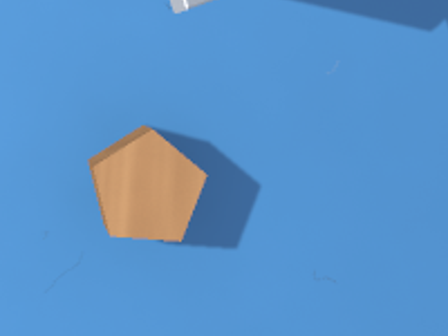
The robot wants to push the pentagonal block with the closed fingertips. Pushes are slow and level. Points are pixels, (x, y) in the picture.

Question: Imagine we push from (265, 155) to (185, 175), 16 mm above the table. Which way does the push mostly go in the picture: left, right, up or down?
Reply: left

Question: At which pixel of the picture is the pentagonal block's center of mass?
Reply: (144, 185)

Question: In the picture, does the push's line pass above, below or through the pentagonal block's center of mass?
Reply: Through it

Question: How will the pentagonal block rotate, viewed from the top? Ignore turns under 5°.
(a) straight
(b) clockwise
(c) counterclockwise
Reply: a
